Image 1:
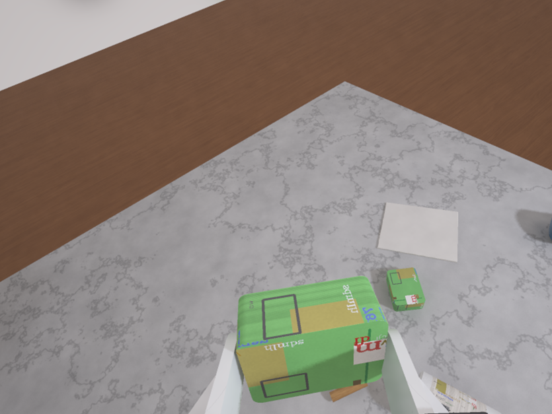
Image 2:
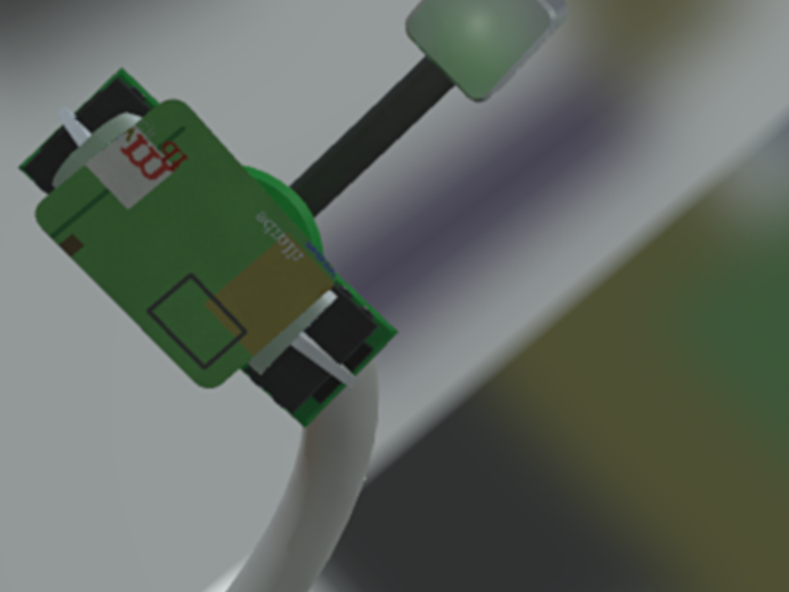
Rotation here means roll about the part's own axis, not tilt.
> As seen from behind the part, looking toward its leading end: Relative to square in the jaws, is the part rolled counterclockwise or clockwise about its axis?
Counterclockwise
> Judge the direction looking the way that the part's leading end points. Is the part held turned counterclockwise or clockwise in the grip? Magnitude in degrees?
Counterclockwise, 4°
